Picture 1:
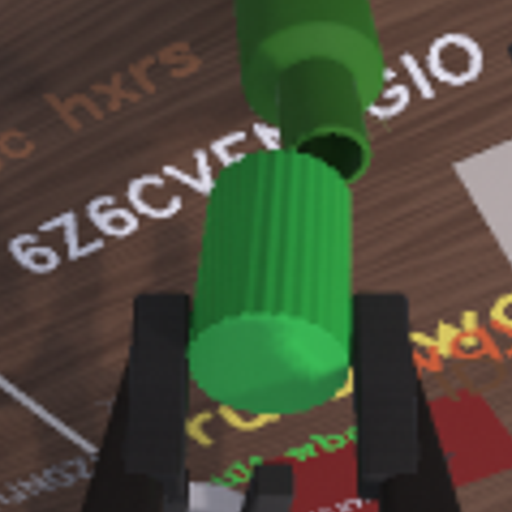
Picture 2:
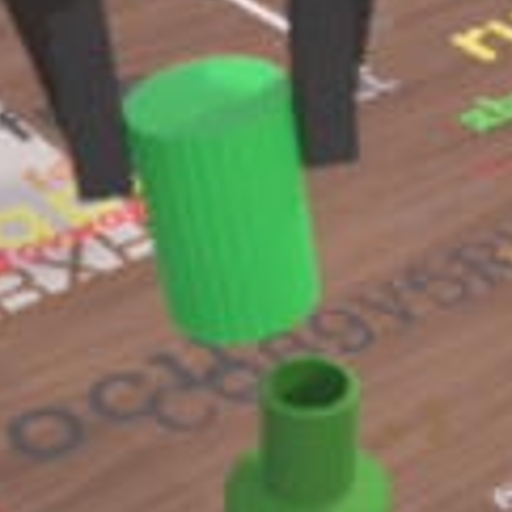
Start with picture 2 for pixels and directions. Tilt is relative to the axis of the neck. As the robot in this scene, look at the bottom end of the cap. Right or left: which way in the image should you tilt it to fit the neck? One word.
left
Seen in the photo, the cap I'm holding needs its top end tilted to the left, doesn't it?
No
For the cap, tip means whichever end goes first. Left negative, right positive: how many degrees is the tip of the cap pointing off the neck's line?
7.8°
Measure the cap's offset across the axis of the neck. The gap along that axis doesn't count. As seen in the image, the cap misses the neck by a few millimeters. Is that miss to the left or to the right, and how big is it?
To the left, 9 mm
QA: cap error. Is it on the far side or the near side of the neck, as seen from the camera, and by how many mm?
Far side, 3 mm
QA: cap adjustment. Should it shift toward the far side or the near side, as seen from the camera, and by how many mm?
Near side, 3 mm
